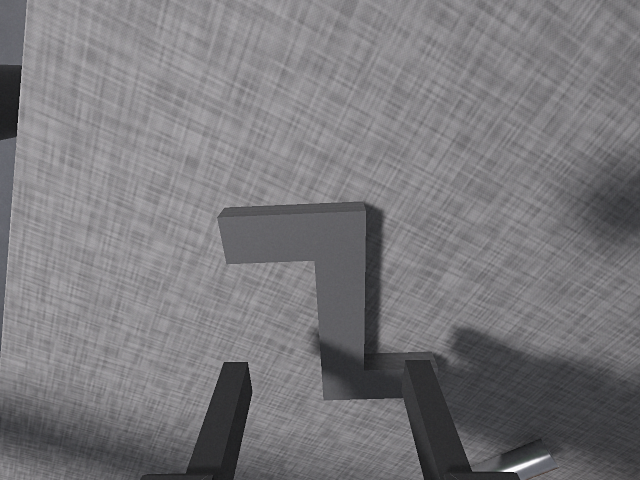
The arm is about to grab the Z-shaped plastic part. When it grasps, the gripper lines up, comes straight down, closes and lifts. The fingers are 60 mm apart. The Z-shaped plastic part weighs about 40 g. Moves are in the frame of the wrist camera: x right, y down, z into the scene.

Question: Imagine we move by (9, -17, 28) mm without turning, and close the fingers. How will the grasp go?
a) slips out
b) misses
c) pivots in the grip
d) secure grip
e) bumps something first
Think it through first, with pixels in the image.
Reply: Open fingertips: (282, 316) and (407, 314)
Their height above the table: 7 mm
Way in: clear.
The fingers overlap it by 4 mm from their tips.
Width at the pads: 21 mm
Once gripped, the pads press on it head-on.
Weight: about 40 g
Center of mass: (340, 312), 1 mm horizontally from the middle of where it's gripped
The pads can hold that.
Answer: d
